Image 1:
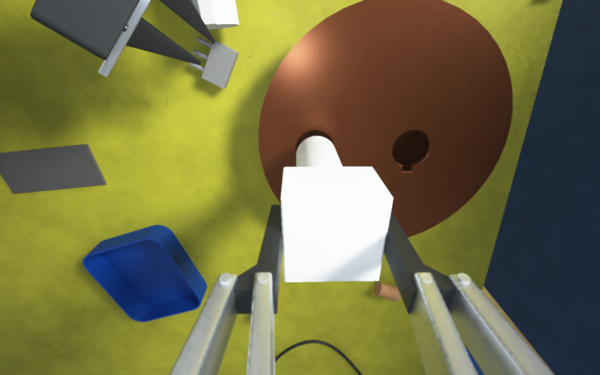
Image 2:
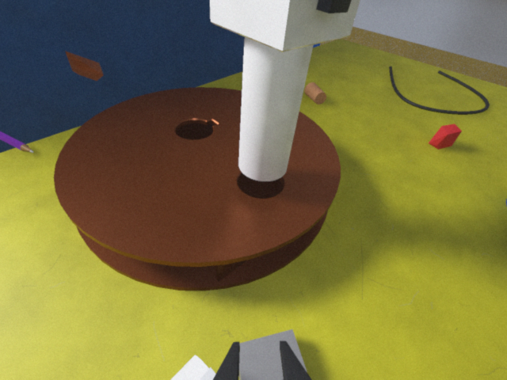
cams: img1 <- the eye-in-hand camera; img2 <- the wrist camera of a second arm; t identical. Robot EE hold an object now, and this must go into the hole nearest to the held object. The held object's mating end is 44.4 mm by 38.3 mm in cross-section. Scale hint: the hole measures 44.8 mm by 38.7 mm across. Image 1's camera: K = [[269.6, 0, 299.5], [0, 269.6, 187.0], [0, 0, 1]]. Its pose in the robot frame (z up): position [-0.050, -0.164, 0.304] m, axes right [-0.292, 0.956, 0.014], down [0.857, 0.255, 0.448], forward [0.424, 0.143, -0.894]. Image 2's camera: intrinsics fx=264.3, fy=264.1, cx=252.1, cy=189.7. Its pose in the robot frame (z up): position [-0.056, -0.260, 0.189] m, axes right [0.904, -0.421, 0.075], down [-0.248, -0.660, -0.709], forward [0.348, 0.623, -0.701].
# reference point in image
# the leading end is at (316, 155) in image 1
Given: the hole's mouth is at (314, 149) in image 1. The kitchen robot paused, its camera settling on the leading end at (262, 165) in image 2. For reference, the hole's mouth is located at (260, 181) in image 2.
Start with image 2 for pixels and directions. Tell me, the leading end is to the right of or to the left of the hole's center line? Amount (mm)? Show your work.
Leading end at (262, 165), hole at (260, 181)
Gap along the axis ≈ 17.3 mm
Pushed straight in, it lands at (260, 181)
Its miss has a component of 0.0 px to the left
Scale that way ≈ 1.19 px/mm
Offset = 0.0 / 1.19 = 0.0 mm
So: 0.0 mm
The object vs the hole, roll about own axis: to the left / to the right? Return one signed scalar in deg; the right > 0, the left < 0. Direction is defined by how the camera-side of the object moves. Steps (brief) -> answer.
Across its leading end, its midline runs from (247, 153) to (280, 177)
Matched to the hole, that would run from (247, 153) to (280, 177)
So it's rolled about 0°
So: 0
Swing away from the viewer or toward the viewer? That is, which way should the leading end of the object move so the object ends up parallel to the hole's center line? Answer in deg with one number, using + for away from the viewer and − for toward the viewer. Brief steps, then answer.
If it were straight, the object would be seen about 51° from end-on
It's seen about 51° from end-on
Its rear end leans 51 - 51 = 0°
So: 0
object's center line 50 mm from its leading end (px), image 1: (320, 176)
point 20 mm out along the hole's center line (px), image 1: (316, 156)
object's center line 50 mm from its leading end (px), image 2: (270, 106)
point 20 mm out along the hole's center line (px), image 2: (263, 162)
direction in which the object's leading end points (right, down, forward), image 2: [-0.07, 0.71, 0.70]
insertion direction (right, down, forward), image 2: [-0.08, 0.71, 0.70]
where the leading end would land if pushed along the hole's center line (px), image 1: (314, 149)
